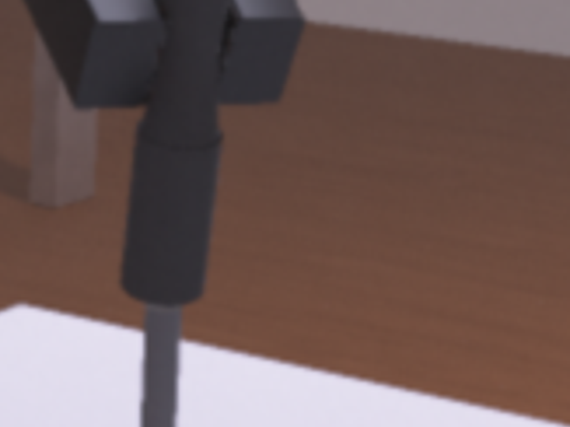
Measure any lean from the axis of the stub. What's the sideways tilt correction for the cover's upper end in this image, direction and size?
Left, 4°
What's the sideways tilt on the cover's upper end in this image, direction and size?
Right, 4°
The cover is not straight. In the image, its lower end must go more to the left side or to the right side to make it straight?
right
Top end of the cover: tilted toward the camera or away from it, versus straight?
Toward
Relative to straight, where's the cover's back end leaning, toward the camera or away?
It's leaning toward the camera.
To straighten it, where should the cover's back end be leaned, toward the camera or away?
It should be leaned away from the camera.
